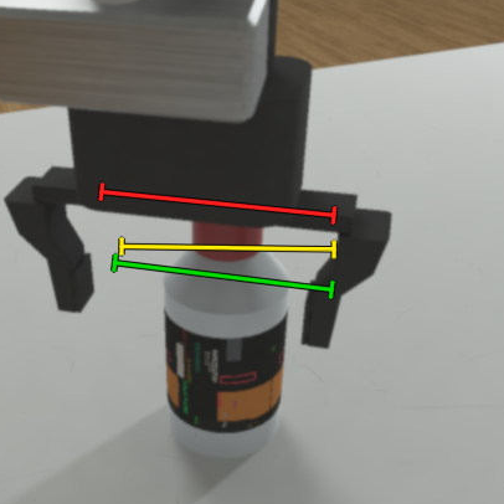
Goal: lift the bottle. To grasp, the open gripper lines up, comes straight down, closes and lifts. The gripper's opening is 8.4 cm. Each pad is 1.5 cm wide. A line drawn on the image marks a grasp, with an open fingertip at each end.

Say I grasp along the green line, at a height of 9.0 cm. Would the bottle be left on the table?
Yes
